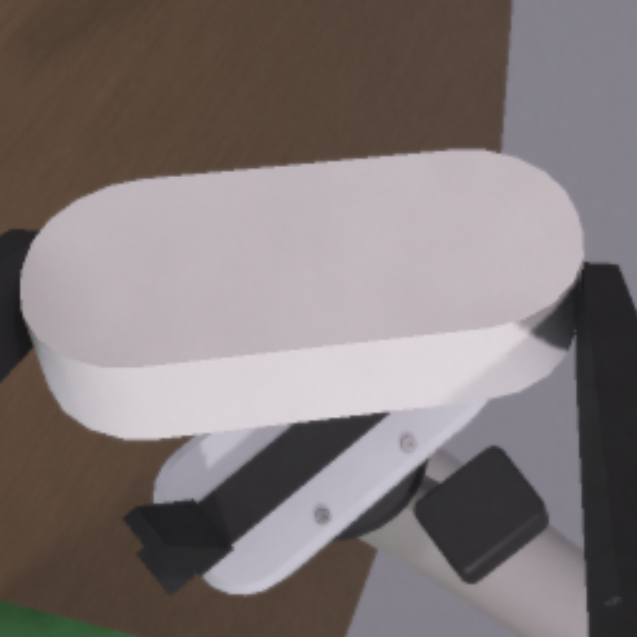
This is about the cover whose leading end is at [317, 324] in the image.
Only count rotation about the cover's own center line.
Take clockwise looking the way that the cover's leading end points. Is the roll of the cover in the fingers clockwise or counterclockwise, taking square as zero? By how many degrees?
12.1° counterclockwise
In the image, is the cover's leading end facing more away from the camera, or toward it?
Away
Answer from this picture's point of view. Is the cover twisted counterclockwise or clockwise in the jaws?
Counterclockwise
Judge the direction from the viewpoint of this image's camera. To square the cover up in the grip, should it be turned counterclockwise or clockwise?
Clockwise
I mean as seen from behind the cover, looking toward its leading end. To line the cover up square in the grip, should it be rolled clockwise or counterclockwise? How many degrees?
12.1° clockwise
